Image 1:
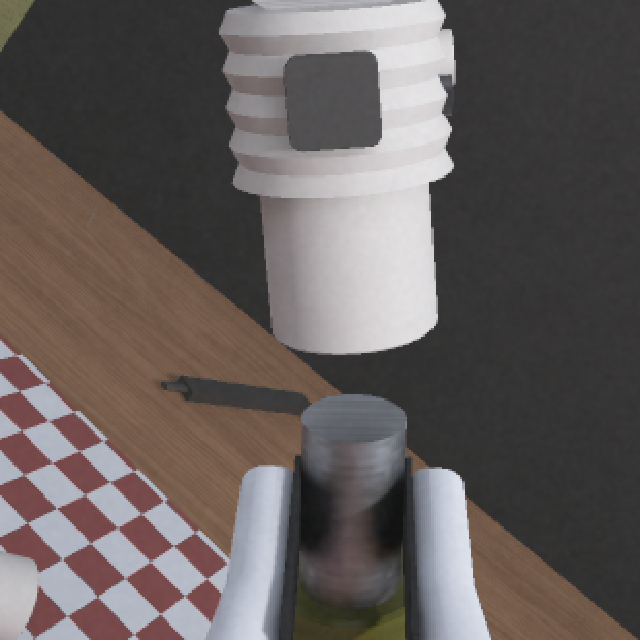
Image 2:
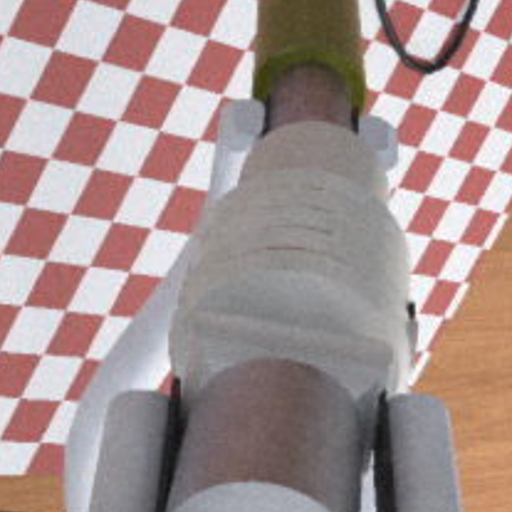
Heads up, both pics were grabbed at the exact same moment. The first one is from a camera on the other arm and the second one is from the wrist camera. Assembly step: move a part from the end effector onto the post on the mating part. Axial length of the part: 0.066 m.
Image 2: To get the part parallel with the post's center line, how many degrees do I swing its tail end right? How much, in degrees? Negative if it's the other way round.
5

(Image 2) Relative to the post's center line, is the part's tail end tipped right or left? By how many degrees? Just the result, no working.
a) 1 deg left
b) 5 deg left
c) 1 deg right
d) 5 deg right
b

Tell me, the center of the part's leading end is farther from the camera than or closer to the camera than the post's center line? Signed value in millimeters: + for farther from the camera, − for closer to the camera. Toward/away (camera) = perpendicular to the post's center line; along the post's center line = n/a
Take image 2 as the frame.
-3.7

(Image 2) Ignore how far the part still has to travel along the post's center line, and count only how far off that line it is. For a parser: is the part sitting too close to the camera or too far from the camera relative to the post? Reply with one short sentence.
It is too close to the camera.

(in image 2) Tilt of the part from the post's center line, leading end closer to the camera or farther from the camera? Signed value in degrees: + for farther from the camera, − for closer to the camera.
3

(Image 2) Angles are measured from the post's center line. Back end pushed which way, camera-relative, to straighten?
Away from the camera.
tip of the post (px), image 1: [354, 417]
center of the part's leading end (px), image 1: [355, 324]
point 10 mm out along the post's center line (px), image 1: [356, 338]
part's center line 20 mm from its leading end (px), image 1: [342, 161]
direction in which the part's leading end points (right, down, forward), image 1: [0.07, 0.98, 0.19]
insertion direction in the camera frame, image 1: [-0.03, 0.97, 0.23]
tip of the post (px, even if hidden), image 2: [310, 171]
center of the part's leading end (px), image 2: [314, 188]
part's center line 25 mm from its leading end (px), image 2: [297, 296]
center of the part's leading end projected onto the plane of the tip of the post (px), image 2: [313, 148]
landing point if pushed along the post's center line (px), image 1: [353, 403]

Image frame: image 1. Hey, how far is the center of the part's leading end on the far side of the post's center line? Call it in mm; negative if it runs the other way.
3.7

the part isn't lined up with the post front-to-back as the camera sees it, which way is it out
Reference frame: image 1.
back, away from the camera

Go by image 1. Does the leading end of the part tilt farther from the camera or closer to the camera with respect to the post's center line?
closer

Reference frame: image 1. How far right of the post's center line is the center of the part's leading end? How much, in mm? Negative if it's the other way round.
-0.2
